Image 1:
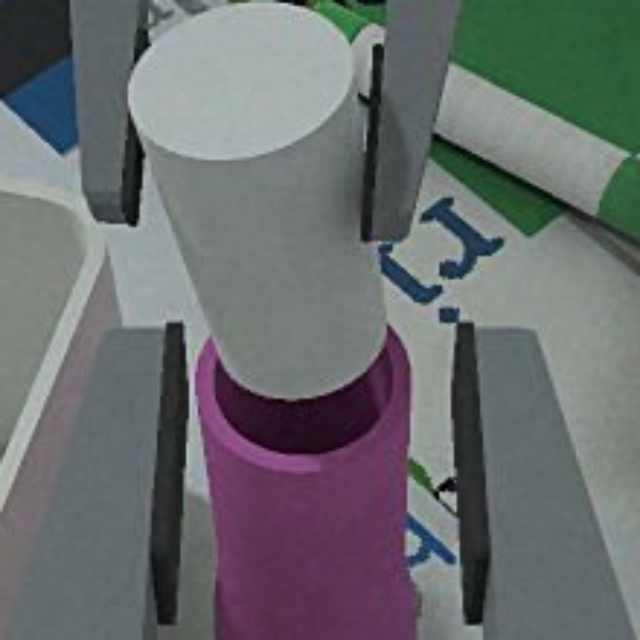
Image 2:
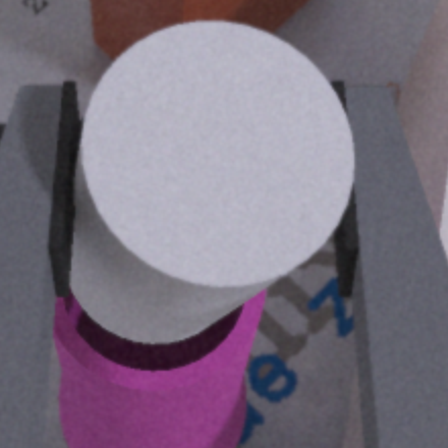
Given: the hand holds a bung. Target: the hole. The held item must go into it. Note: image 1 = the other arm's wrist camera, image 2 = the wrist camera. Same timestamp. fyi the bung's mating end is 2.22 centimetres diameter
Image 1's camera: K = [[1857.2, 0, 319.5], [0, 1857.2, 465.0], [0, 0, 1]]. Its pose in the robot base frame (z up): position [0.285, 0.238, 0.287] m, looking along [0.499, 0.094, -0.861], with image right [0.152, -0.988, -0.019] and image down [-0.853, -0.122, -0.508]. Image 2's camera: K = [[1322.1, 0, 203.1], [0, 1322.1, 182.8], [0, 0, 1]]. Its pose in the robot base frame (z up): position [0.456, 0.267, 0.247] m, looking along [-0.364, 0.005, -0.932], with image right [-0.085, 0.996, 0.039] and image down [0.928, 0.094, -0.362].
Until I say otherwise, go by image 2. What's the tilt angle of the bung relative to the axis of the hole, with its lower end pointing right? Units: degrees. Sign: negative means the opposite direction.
-8
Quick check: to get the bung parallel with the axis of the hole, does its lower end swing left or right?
Right
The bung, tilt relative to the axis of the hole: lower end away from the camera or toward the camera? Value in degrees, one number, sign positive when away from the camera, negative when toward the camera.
5
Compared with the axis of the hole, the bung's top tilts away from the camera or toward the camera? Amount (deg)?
Toward, 5°
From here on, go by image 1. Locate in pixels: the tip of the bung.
(301, 331)
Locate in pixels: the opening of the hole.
(303, 378)
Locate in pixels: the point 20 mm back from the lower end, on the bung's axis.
(273, 215)
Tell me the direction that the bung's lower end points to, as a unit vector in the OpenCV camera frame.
[0.15, 0.59, 0.80]
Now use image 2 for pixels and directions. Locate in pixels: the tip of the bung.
(154, 253)
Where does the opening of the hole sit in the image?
(154, 279)
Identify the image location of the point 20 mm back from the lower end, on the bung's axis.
(182, 209)
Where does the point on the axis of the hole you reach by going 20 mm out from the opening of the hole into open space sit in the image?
(155, 224)
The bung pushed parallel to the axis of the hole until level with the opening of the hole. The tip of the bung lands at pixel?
(153, 279)
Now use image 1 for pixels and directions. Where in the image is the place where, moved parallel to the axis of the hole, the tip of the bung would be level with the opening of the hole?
(304, 378)
